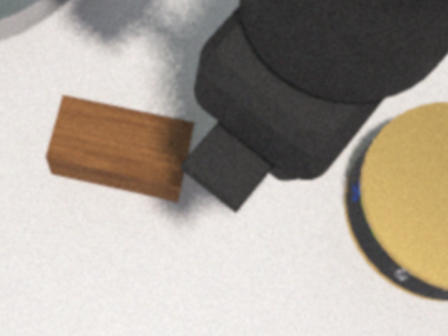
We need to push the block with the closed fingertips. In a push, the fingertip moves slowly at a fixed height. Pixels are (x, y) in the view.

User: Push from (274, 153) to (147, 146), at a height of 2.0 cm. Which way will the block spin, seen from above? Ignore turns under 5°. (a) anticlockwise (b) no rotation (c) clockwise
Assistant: b
